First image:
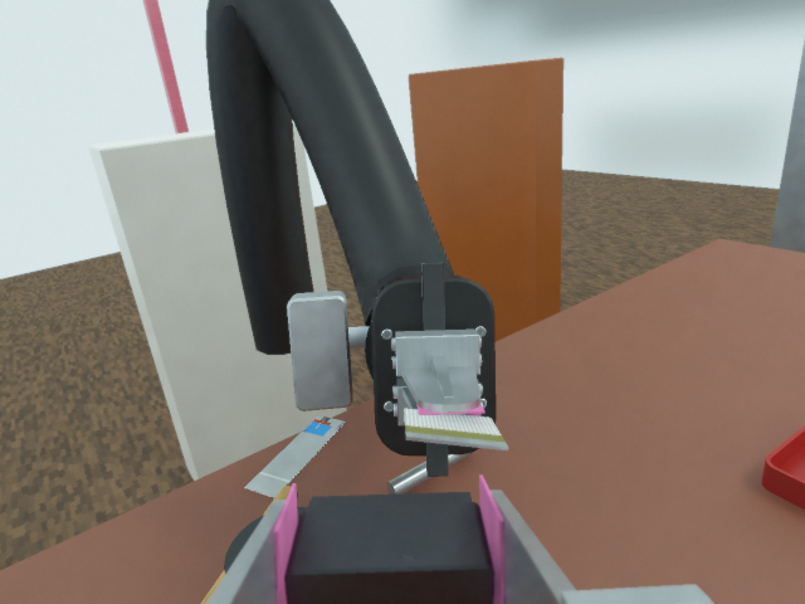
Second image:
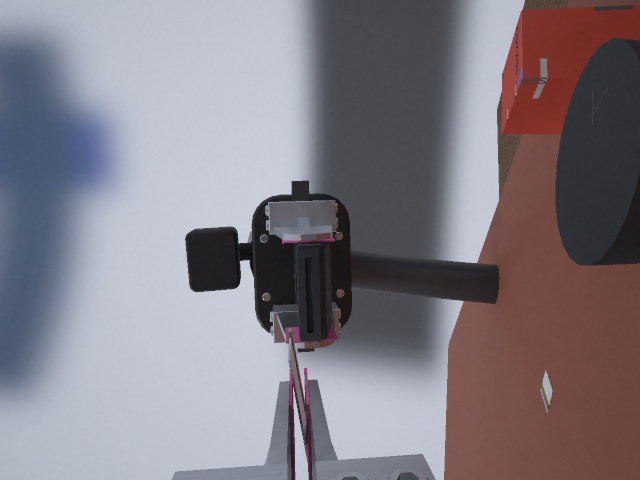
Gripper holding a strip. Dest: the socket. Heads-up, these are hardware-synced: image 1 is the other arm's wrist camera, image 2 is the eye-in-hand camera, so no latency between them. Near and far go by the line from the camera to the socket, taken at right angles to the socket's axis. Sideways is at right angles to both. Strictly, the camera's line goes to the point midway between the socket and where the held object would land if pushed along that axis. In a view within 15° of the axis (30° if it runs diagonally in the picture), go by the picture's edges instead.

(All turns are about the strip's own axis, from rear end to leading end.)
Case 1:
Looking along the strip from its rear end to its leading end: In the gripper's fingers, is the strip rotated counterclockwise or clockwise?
counterclockwise
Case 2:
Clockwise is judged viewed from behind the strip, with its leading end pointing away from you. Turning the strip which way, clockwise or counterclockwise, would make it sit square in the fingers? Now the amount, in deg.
clockwise, 8°
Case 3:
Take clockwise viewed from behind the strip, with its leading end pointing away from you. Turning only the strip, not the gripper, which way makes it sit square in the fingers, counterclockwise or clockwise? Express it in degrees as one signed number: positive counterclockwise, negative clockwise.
-8
